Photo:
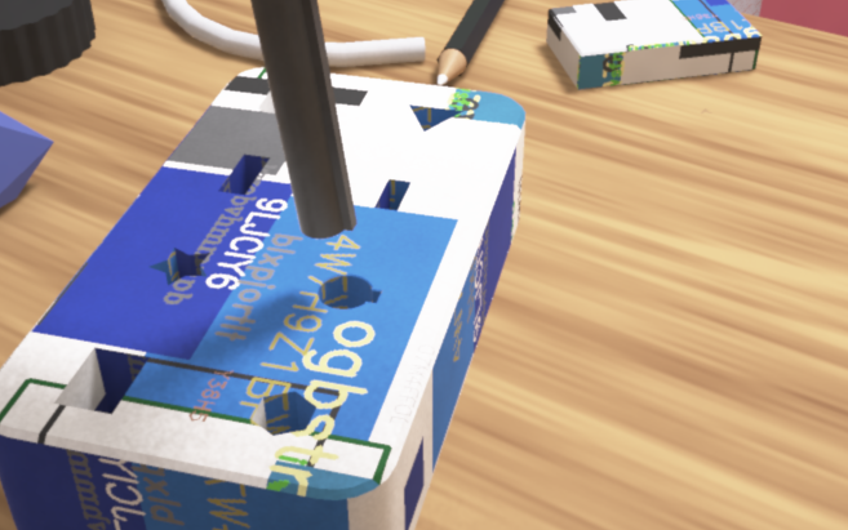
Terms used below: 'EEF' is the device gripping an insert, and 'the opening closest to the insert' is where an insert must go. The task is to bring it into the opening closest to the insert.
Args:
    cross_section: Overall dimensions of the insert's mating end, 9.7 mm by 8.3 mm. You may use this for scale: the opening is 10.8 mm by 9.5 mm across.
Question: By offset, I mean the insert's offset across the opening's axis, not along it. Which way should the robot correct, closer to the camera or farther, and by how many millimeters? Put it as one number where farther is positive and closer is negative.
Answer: -2 mm

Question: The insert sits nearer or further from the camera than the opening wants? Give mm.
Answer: Further, 2 mm.

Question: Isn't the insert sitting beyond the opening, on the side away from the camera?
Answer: Yes

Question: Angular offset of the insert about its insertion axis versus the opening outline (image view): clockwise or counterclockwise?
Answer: clockwise

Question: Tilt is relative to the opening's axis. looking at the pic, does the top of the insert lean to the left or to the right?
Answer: left

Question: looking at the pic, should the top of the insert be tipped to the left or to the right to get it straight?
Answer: right

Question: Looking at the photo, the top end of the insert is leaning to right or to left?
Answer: left

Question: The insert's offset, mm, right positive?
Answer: -3 mm

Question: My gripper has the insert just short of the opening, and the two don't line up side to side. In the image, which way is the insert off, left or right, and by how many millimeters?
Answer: Left, 3 mm
